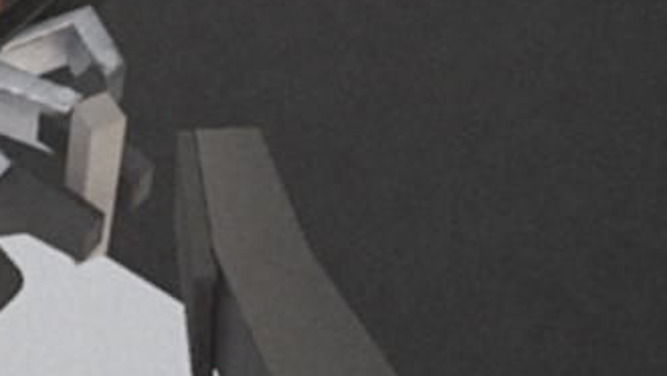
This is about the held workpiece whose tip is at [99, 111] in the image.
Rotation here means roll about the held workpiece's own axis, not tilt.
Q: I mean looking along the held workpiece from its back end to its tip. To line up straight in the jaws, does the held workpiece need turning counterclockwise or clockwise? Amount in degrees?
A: 23° clockwise

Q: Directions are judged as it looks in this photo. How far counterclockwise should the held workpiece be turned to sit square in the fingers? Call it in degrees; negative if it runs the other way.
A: +23

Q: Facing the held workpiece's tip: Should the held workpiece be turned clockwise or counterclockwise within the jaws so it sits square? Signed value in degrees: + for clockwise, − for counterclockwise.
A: -23

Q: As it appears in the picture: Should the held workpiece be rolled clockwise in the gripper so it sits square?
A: no

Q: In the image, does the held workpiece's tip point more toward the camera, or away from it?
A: toward
